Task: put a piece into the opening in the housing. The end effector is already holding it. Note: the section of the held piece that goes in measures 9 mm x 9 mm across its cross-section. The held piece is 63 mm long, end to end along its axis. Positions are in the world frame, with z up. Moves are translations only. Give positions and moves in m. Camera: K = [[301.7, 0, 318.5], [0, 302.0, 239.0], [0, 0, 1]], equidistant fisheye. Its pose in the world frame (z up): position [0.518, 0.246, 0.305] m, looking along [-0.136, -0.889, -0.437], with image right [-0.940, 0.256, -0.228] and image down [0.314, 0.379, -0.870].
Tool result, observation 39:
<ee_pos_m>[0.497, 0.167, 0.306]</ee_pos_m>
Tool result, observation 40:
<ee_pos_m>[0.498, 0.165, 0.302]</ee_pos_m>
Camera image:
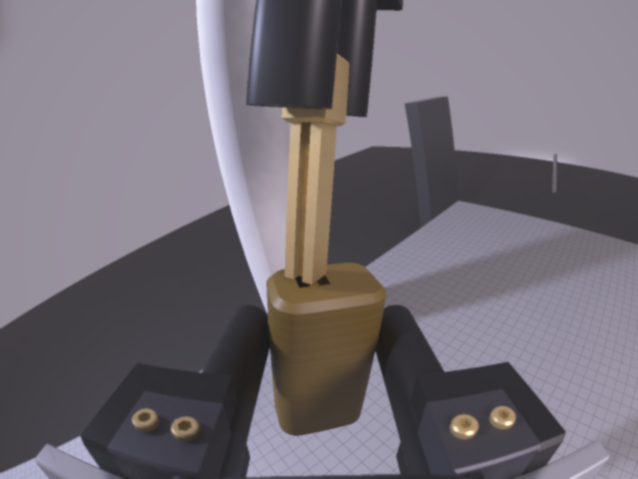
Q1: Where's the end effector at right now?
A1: [0.498, 0.165, 0.302]
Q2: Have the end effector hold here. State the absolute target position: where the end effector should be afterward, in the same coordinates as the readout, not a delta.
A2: [0.498, 0.165, 0.302]
